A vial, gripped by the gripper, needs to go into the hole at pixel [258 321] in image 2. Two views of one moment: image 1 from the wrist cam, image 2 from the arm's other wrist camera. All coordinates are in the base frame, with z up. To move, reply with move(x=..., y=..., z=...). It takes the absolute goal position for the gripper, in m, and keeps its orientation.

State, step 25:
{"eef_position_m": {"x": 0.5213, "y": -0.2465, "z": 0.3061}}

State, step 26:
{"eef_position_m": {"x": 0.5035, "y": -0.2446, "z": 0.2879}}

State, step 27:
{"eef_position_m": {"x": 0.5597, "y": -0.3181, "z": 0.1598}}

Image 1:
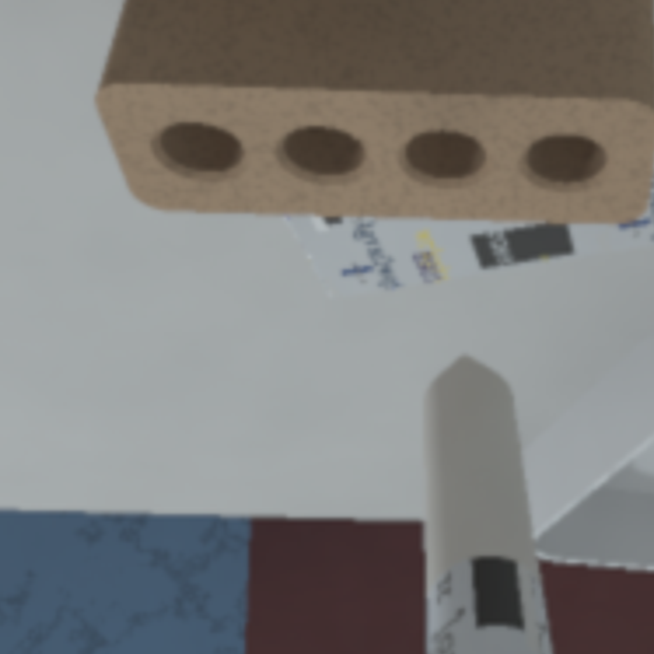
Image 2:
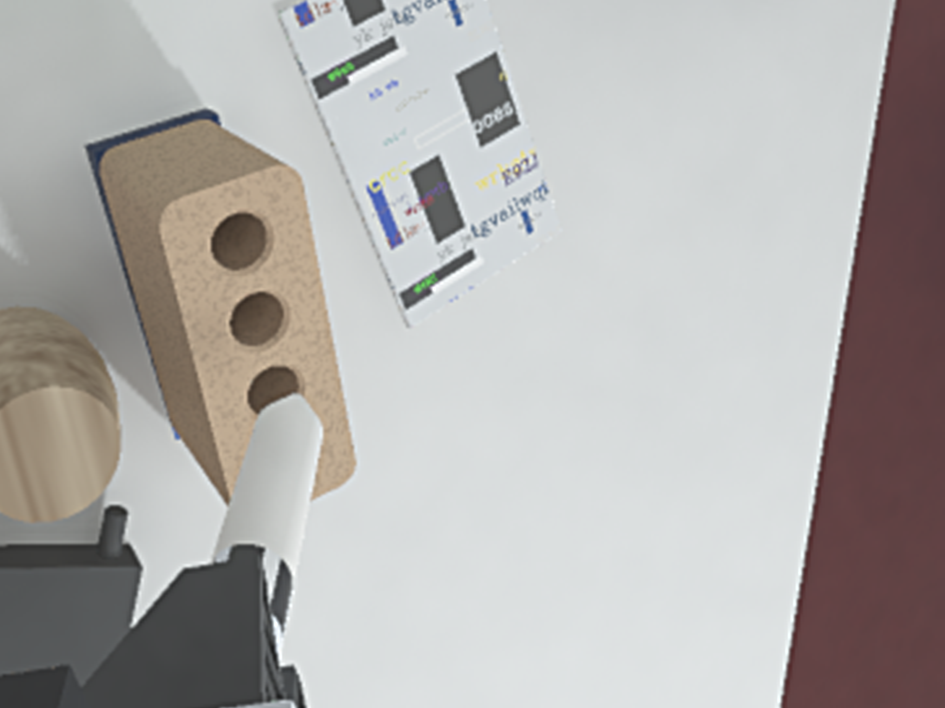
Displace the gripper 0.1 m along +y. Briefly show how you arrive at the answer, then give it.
Now at {"x": 0.5597, "y": -0.3181, "z": 0.1598}
Move by {"x": 0.0000, "y": 0.1000, "z": 0.0000}
x: 0.5597 + 0.0000 = 0.5597
y: -0.3181 + 0.1000 = -0.2181
z: 0.1598 + 0.0000 = 0.1598
Answer: move(x=0.5597, y=-0.2181, z=0.1598)
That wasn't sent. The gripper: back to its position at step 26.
move(x=0.5035, y=-0.2446, z=0.2879)
